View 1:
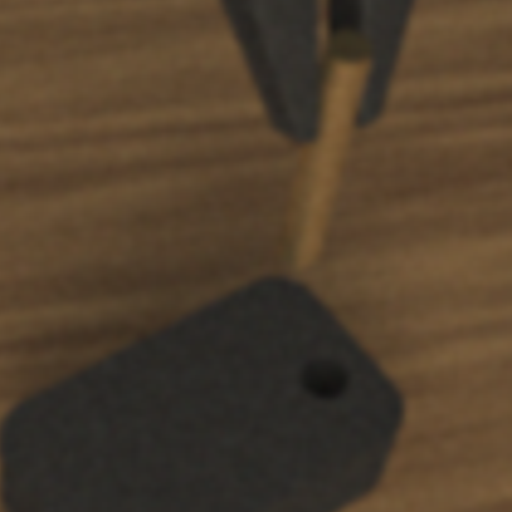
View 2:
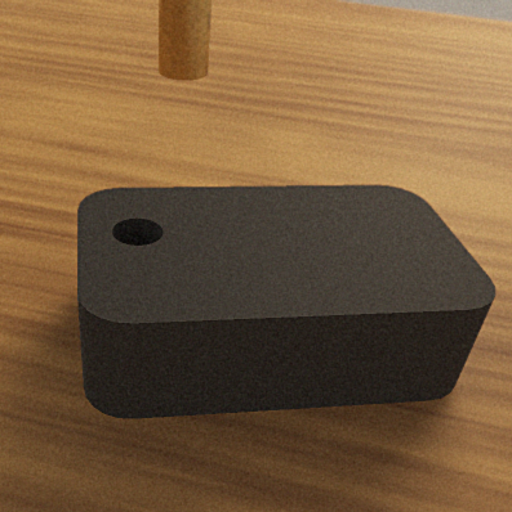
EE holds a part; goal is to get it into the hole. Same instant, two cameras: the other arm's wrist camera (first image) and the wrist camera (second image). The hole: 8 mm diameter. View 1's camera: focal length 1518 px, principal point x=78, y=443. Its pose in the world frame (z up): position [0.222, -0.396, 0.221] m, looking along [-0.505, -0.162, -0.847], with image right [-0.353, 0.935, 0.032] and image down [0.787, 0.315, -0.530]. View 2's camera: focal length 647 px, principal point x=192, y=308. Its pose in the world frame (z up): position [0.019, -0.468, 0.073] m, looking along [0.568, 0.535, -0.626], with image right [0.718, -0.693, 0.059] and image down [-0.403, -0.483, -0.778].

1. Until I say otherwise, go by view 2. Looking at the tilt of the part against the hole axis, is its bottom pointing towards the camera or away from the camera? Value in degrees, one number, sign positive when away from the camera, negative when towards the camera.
1

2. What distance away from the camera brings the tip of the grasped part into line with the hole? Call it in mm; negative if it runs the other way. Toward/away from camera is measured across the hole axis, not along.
7

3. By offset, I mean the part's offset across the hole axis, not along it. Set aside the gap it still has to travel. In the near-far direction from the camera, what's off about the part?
It's too near the camera.

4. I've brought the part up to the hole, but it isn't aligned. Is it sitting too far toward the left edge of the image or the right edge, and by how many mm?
The right edge, 6 mm

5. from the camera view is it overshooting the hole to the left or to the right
to the right
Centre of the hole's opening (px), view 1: x=324, y=378
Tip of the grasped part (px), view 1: x=298, y=251
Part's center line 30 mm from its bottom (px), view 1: x=336, y=100
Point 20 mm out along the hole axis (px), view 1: x=346, y=303
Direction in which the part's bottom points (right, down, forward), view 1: [-0.04, 0.55, 0.83]
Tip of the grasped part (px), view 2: x=183, y=71
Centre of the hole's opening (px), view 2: x=137, y=231
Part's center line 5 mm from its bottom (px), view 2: x=184, y=28
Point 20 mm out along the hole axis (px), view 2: x=138, y=107
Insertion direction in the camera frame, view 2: [-0.06, 0.78, 0.63]
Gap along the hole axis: 28 mm
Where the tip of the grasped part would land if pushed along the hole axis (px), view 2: x=174, y=257
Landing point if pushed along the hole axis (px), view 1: x=272, y=359

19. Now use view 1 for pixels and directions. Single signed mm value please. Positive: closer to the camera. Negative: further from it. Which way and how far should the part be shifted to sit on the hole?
1

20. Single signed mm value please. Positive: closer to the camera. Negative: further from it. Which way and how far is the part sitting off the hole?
-1

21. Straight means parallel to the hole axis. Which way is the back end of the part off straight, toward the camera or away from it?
Away from the camera, by 2°.

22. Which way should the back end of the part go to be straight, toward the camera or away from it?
Toward the camera, by 2°.
